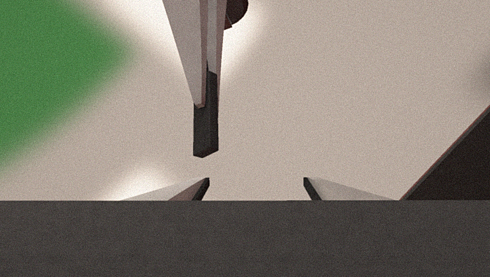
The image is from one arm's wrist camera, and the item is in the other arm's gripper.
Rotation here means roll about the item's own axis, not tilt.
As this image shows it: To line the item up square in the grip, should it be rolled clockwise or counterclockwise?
Clockwise

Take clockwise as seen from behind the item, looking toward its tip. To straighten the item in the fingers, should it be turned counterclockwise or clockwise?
Counterclockwise
